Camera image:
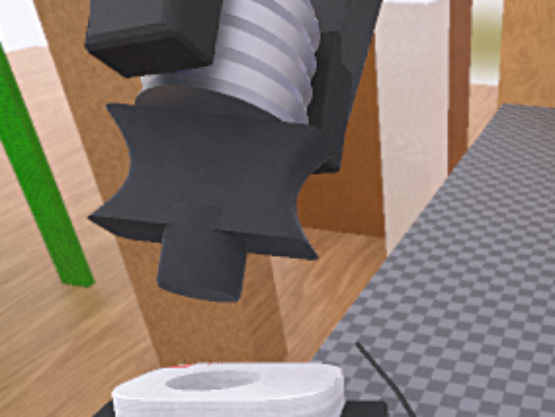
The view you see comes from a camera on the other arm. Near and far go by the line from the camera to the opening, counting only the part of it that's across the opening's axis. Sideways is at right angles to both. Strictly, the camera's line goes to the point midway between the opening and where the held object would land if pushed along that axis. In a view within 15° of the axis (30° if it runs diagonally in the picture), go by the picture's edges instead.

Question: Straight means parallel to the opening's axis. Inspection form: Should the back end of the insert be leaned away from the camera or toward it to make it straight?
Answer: The back end should be leaned 15° toward the camera.

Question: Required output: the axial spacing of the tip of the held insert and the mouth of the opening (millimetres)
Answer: 11

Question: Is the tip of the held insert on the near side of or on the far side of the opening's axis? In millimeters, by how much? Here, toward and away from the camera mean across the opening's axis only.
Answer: 3 mm to the far side

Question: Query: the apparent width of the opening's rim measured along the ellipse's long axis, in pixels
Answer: 97

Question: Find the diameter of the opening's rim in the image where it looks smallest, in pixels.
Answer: 19

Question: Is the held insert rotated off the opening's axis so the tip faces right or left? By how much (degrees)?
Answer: 13° left

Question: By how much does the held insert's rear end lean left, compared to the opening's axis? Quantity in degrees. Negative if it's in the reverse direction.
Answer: -13

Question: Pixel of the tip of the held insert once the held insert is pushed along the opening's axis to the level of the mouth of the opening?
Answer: (207, 375)

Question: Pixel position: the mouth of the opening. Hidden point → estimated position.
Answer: (214, 379)

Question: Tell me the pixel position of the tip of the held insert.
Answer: (199, 293)

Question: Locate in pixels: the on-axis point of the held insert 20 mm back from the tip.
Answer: (220, 150)
